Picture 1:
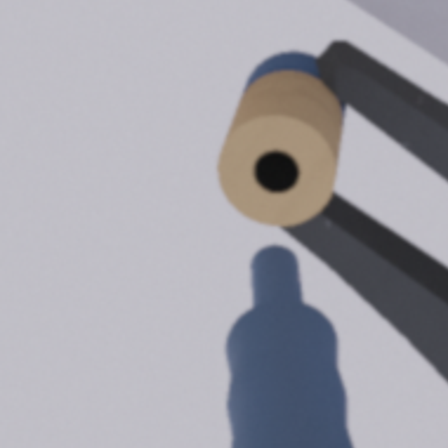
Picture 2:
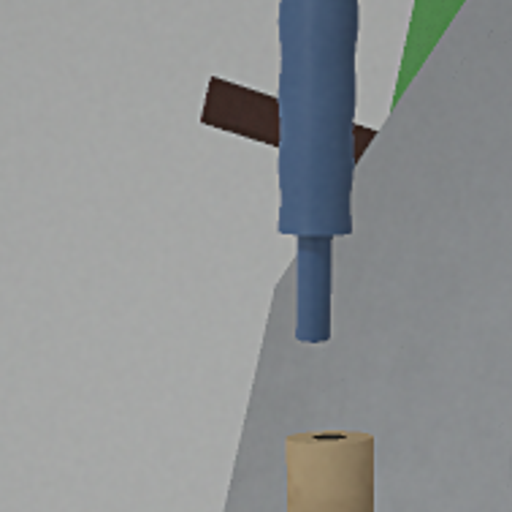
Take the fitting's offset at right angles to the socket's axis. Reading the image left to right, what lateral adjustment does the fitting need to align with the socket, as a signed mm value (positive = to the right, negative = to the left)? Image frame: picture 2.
+2 mm
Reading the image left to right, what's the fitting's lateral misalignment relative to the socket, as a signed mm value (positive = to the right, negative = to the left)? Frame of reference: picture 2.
-2 mm
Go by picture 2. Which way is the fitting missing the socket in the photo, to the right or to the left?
It's missing it to the left.
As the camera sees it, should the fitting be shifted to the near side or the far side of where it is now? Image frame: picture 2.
the far side
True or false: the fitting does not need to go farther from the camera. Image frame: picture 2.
False
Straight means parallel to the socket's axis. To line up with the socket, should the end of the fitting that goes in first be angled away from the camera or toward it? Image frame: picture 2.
toward
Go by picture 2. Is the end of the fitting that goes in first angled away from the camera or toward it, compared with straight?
away
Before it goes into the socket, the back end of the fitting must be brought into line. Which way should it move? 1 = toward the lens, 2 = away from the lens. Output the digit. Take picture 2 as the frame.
2
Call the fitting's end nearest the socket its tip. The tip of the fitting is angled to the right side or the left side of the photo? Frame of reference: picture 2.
It is angled to the left side.
